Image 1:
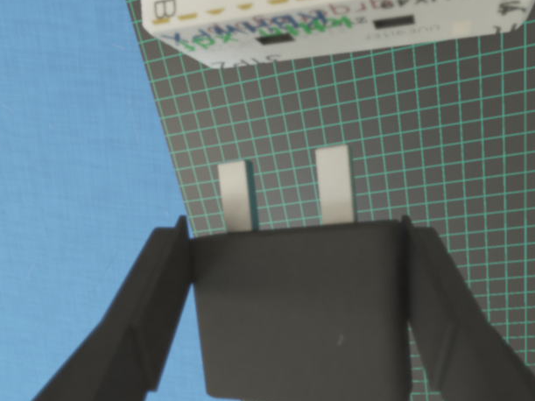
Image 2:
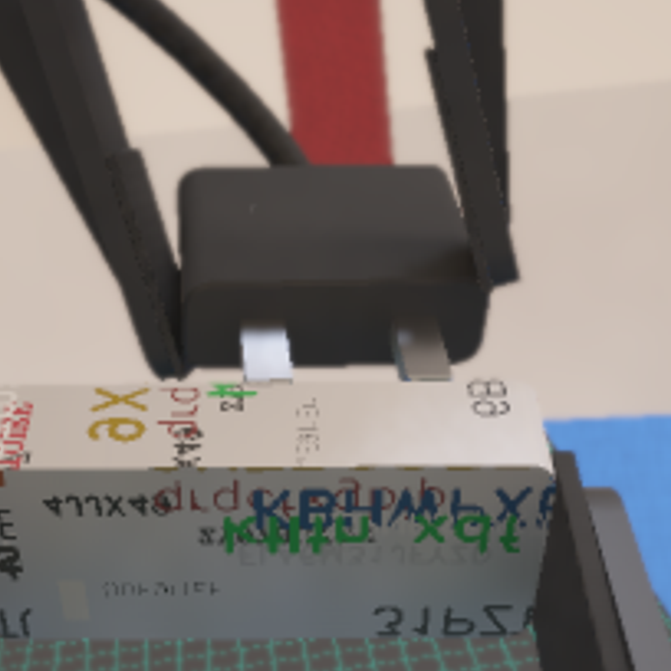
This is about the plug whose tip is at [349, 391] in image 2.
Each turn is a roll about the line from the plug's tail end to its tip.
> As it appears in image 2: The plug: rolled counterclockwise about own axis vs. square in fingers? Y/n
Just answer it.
no

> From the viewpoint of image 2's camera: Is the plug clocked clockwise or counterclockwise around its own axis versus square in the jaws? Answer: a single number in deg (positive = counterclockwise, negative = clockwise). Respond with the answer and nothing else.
-21
